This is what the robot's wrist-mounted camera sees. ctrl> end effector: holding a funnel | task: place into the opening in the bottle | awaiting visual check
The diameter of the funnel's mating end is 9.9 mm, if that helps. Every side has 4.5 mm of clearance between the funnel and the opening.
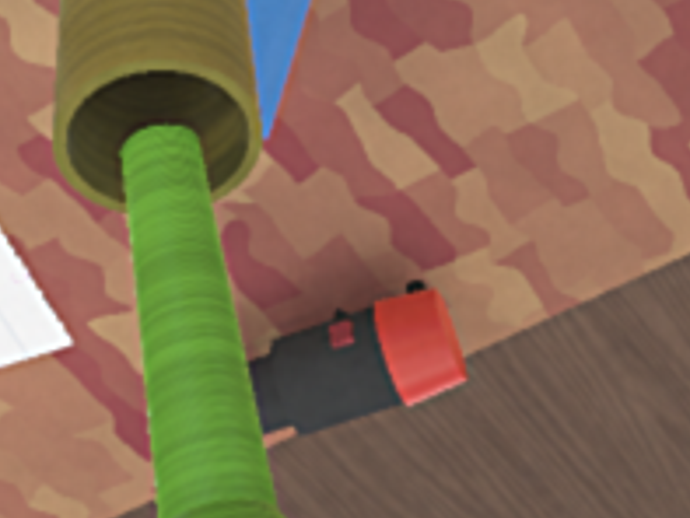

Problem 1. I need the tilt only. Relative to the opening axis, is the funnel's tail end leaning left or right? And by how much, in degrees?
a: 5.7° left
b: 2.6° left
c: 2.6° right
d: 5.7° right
d

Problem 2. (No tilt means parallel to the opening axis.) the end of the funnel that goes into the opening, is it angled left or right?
left

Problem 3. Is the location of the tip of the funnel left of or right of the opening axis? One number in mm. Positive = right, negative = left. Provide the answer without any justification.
0

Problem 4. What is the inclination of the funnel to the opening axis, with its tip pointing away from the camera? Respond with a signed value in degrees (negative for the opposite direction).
-10.5
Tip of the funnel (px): (160, 149)
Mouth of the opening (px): (158, 140)
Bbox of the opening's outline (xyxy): [65, 69, 249, 207]
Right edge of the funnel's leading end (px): (199, 144)
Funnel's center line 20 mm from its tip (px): (189, 332)
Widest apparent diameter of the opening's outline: 184 px
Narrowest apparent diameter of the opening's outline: 136 px
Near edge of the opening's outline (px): (155, 70)
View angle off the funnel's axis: 54.7°
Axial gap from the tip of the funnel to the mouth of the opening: 2 mm
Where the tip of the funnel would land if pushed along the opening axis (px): (159, 136)
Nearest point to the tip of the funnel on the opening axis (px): (158, 153)
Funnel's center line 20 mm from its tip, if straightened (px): (166, 310)
